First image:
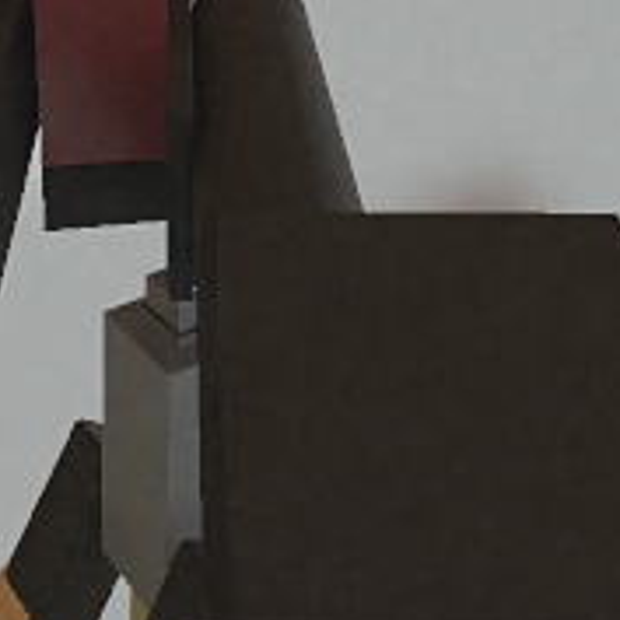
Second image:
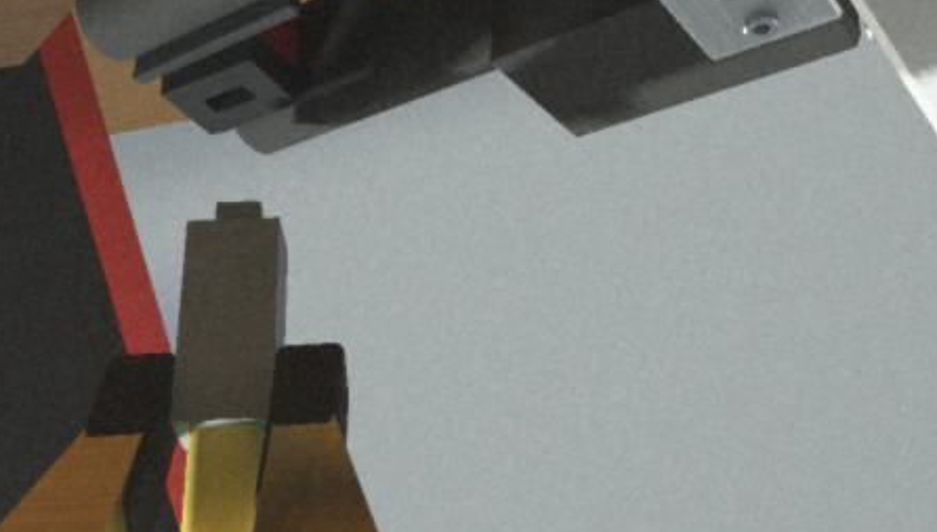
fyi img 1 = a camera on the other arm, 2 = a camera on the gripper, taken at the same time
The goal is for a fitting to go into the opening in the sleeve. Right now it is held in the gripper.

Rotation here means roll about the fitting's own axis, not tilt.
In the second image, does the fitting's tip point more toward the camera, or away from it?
away
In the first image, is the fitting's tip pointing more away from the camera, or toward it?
toward
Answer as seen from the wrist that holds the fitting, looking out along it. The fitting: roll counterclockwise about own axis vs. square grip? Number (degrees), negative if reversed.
0
